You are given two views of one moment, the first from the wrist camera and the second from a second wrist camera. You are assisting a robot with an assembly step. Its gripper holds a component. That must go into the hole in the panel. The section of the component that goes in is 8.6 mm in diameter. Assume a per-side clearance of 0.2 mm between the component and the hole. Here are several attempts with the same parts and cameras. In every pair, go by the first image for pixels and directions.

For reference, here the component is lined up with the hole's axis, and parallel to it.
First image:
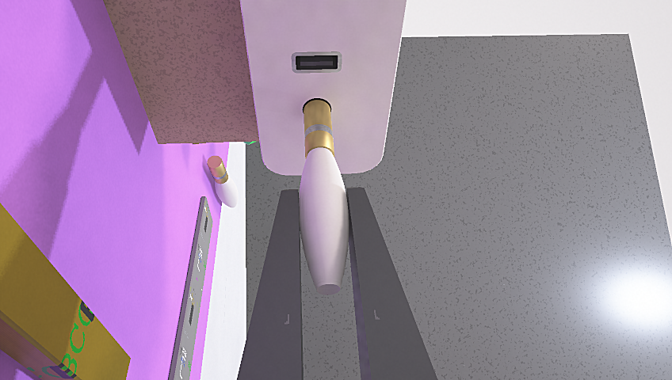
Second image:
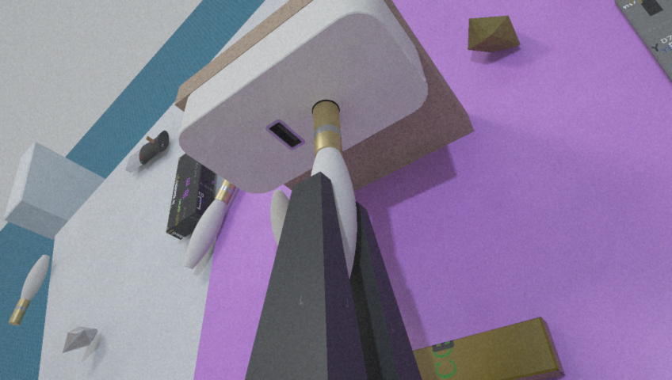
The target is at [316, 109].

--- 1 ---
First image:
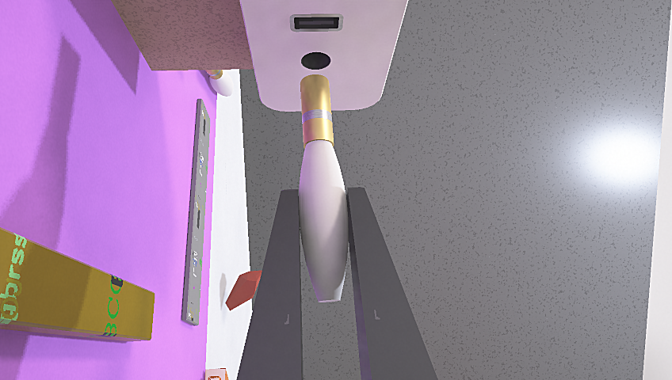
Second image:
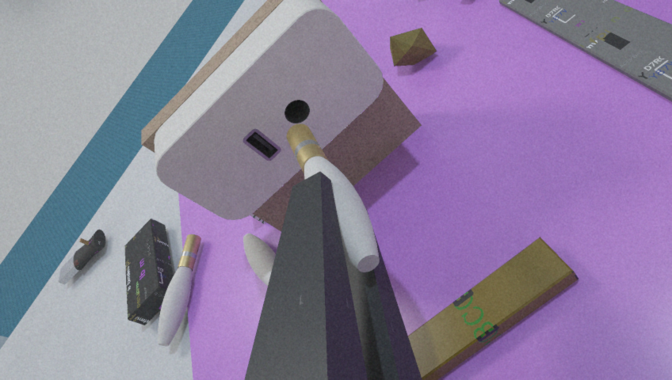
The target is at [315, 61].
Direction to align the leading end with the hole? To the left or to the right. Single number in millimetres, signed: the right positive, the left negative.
+1
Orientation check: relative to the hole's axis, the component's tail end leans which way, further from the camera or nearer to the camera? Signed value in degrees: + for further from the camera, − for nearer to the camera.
0
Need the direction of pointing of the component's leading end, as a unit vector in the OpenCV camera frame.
[-0.07, -0.94, 0.32]

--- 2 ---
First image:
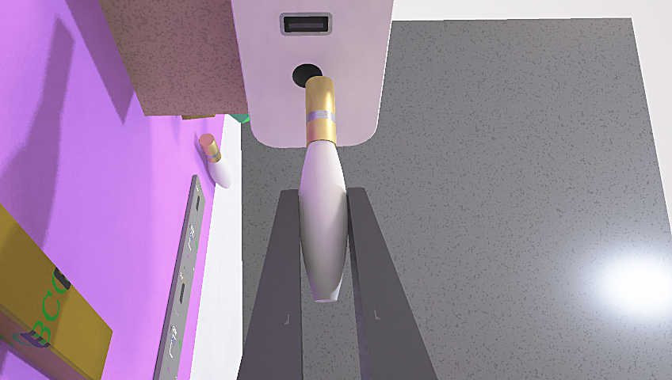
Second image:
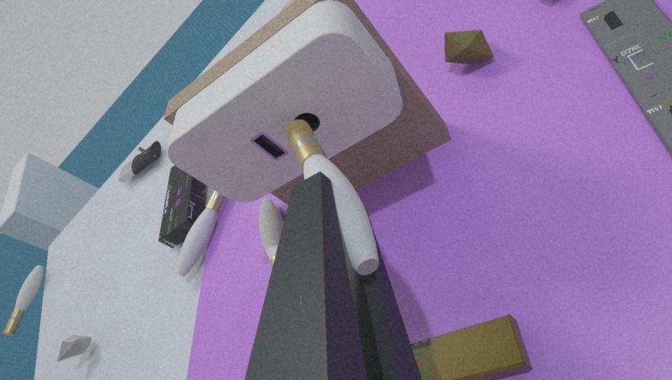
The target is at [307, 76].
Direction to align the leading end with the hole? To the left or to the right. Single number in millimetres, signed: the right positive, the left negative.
-4
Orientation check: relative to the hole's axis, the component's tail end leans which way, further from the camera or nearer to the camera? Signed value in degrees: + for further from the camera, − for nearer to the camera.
+18
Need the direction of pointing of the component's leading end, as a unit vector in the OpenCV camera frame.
[-0.03, -0.94, 0.35]

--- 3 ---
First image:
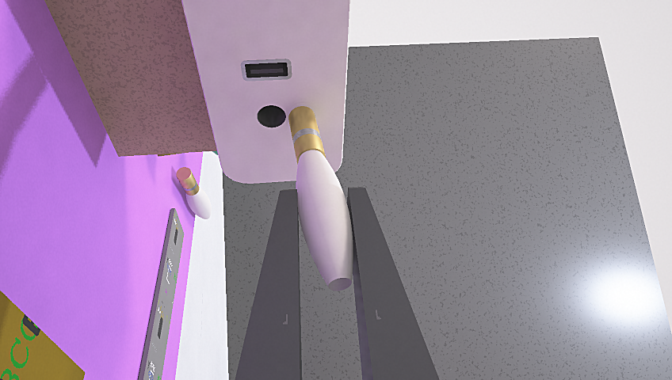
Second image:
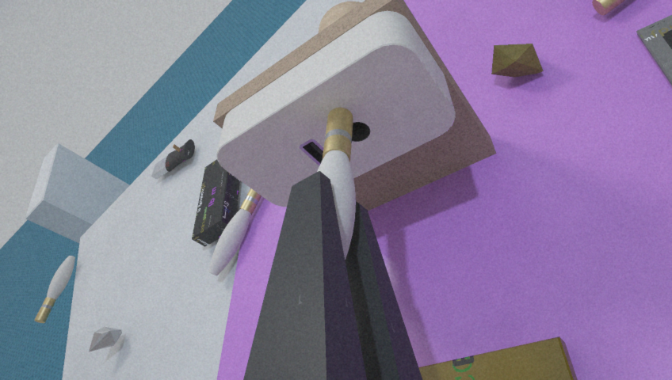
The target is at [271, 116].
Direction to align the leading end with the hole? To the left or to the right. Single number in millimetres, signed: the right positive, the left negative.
-10
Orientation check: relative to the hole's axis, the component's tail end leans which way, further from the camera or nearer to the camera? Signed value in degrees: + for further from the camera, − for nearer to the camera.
-2
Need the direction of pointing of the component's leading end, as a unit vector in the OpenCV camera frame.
[-0.19, -0.72, 0.67]
